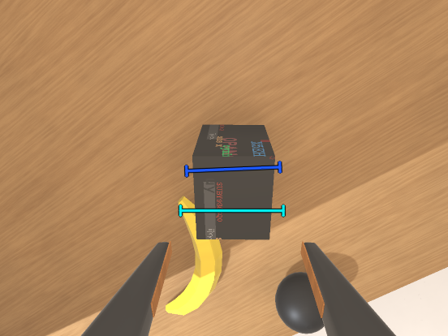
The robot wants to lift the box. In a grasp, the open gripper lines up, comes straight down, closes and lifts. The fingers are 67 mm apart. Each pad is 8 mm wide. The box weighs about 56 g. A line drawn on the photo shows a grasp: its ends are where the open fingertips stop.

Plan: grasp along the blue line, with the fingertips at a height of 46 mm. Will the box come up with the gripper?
Yes
